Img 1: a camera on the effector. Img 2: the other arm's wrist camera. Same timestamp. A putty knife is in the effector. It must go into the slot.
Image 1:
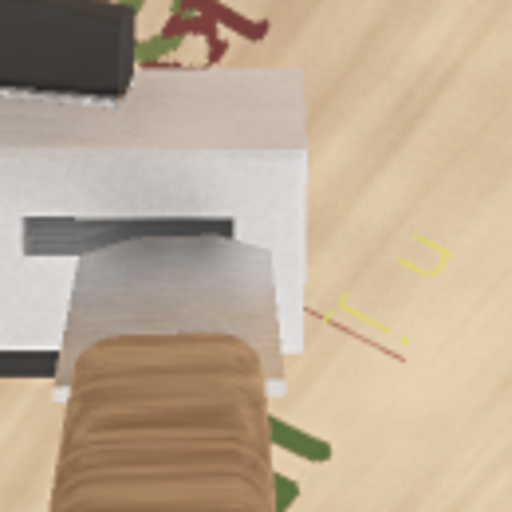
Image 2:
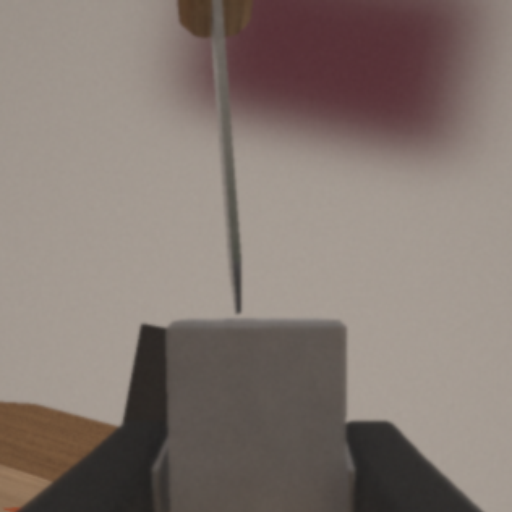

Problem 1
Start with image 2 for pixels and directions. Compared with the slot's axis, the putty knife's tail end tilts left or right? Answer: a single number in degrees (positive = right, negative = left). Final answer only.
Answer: -4

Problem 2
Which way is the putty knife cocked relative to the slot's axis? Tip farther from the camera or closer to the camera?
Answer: Closer

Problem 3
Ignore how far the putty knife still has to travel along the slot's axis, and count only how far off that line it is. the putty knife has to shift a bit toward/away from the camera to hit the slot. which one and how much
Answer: toward, 6 mm

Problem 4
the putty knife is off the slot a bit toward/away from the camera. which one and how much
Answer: away, 6 mm

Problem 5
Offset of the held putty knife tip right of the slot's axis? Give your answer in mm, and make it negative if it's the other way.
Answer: 0

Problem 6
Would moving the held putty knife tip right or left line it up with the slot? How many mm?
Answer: 0 mm

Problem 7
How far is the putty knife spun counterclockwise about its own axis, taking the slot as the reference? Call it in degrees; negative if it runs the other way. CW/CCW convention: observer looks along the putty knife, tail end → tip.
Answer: 2

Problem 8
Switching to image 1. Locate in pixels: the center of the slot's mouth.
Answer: (127, 238)

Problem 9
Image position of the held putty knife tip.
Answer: (175, 239)

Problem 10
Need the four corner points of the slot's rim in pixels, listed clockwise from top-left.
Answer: (20, 218), (233, 219), (233, 257), (22, 256)

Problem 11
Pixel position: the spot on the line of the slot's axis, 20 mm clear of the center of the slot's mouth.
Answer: (115, 303)

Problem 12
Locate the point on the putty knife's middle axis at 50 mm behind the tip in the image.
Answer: (169, 395)

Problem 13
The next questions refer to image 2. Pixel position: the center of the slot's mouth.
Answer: (240, 319)

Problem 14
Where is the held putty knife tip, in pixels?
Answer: (238, 313)

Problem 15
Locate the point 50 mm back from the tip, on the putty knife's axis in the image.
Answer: (215, 15)

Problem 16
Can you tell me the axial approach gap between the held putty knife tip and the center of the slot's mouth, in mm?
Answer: 1 mm

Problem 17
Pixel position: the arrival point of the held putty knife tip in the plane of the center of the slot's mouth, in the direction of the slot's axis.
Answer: (238, 319)

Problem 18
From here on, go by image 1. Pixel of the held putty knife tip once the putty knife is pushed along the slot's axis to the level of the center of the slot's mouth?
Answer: (175, 236)

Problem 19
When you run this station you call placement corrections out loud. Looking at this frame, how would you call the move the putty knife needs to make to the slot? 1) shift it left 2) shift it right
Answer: 1

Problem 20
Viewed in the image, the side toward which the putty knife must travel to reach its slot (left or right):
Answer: Left

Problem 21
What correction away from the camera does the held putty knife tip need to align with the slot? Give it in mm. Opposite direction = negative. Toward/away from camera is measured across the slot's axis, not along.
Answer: 1

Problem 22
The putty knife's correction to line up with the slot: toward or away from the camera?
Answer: Away
